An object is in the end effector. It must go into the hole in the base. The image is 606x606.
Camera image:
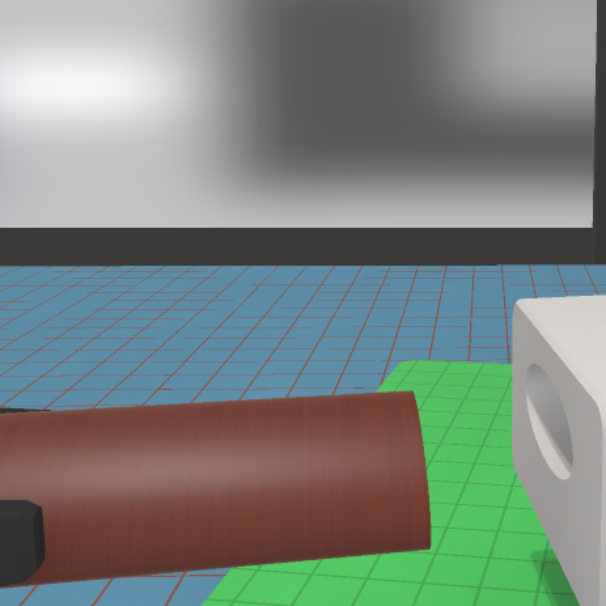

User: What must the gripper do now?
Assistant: Twist the object 18° anticlockwise, as seen from its back end. Shift the object 7.2 mm toward the top of the picture and 1.8 mm away from the viewer. Then guide it straight in.
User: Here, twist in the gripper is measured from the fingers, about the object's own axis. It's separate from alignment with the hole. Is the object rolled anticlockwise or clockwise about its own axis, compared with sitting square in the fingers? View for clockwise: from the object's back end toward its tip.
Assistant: clockwise
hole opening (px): (546,418)
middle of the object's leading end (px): (419,464)
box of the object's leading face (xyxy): [410, 390, 431, 548]
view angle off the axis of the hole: 77°
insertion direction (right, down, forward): [0.98, -0.03, 0.21]
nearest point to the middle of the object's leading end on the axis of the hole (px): (417,428)
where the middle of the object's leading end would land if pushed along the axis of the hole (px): (551,453)
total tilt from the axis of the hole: 0°
